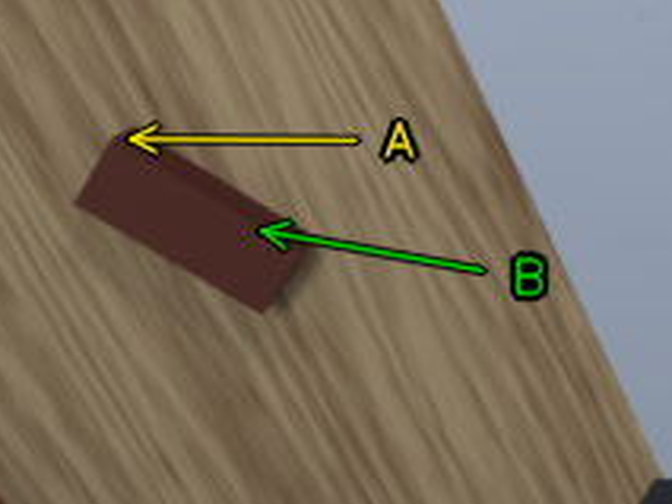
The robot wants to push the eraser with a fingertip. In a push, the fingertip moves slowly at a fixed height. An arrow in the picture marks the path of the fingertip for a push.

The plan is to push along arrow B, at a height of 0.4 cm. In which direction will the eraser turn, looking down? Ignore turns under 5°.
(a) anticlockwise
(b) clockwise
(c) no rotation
c
